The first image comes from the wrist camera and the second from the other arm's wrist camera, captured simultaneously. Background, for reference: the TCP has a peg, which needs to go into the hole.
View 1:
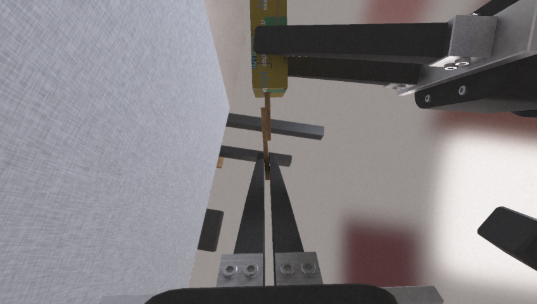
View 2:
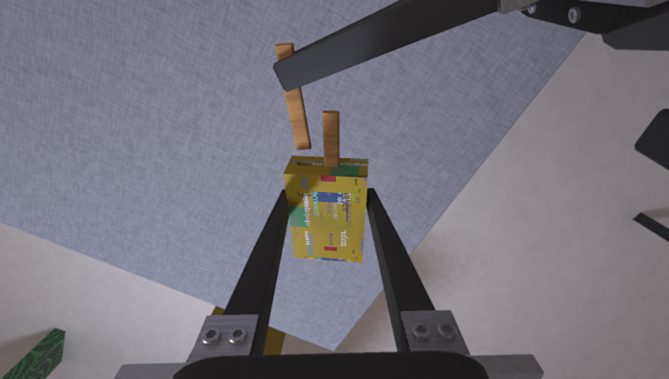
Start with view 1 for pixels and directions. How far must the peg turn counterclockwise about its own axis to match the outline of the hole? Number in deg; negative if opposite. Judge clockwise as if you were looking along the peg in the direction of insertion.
0
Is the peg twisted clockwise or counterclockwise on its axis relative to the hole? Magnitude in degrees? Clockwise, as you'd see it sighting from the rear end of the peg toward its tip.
0°
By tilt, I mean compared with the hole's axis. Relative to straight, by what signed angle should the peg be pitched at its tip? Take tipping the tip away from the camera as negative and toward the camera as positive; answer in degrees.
-5°
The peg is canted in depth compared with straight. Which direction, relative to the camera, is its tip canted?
Toward the camera
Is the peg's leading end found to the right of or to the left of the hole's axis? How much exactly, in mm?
3.0 mm left
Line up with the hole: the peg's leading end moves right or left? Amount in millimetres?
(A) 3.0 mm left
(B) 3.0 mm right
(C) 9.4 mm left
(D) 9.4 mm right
B
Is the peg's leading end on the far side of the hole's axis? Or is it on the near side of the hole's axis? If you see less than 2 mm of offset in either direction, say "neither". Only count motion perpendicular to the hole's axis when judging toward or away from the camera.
neither
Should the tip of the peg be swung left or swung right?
It should be swung right.
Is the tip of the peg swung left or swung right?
It's swung left.
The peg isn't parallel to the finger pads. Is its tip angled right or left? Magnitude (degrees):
2° left
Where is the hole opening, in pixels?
[267, 95]
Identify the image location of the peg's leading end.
[263, 107]
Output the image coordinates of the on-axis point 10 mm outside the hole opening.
[267, 110]
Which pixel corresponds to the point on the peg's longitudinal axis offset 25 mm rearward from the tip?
[265, 142]
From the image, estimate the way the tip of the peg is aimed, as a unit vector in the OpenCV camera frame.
[-0.06, -0.98, -0.20]
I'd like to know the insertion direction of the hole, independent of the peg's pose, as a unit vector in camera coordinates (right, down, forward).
[-0.02, -0.99, -0.11]
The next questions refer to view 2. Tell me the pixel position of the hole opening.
[305, 163]
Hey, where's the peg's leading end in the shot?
[304, 148]
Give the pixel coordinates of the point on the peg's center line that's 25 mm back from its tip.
[295, 104]
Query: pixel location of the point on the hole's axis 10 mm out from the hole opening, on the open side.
[303, 147]
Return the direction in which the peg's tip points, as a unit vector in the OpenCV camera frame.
[0.11, 0.79, 0.60]
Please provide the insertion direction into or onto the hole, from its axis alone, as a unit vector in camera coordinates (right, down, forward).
[0.01, 0.82, 0.58]
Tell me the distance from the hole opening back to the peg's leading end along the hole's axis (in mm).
7.9
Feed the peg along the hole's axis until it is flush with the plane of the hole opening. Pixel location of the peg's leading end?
[305, 160]
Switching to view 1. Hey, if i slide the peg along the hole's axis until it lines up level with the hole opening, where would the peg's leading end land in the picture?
[262, 96]
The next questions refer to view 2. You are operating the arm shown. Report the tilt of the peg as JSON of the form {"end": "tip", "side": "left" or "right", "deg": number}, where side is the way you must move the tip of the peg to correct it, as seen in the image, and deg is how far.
{"end": "tip", "side": "left", "deg": 6}
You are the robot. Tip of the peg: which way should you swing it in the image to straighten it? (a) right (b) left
b
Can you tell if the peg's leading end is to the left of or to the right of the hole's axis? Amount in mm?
0.1 mm right
